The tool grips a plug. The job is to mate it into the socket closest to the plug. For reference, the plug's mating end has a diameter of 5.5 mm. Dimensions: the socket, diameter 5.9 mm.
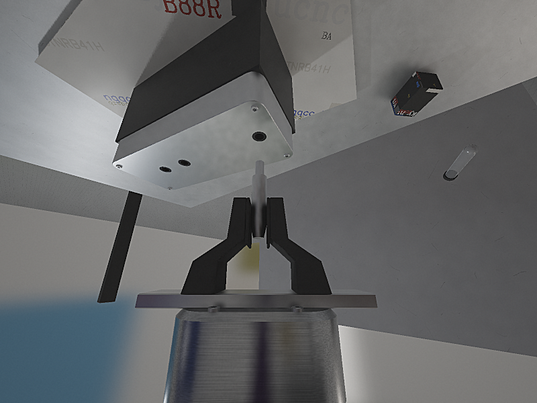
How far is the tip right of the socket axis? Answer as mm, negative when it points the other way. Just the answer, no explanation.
0.6

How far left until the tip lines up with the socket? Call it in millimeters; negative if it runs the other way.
0.6

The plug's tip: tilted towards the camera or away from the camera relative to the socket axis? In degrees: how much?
0 degrees

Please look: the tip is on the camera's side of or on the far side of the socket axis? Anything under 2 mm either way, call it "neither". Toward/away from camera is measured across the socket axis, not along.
neither
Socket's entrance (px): (259, 136)
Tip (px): (259, 161)
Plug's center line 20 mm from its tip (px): (259, 191)
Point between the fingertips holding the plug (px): (259, 203)
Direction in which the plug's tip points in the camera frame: [0.00, -0.93, 0.36]
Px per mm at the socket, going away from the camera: 1.1
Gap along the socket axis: 18.3 mm
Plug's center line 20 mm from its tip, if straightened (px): (259, 191)
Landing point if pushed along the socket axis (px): (260, 137)
